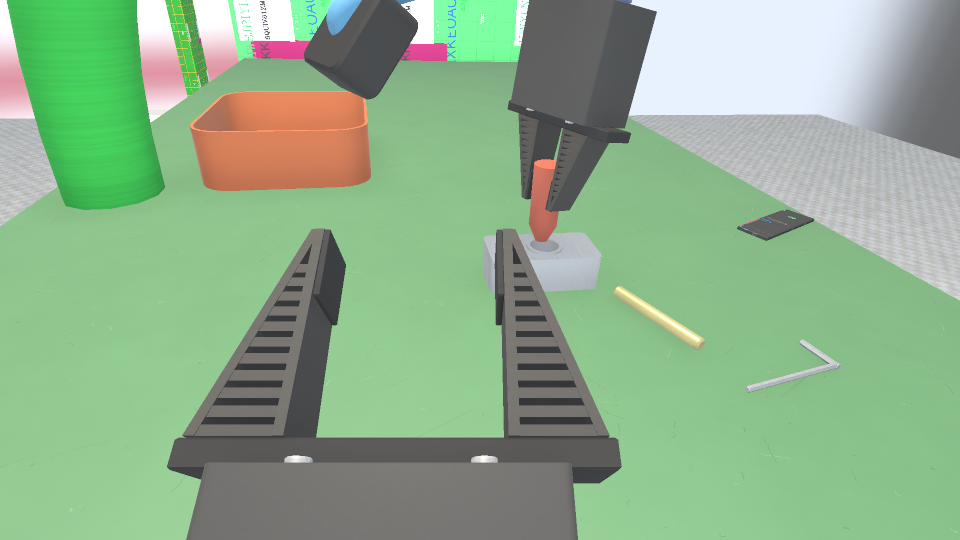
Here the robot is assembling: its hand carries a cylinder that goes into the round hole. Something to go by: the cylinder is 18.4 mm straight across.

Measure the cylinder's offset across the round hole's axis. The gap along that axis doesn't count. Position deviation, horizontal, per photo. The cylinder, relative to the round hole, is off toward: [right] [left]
Left
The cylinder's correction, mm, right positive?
2.7 mm
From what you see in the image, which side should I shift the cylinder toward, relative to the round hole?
The right
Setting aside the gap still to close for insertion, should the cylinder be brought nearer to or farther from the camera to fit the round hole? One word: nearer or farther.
nearer
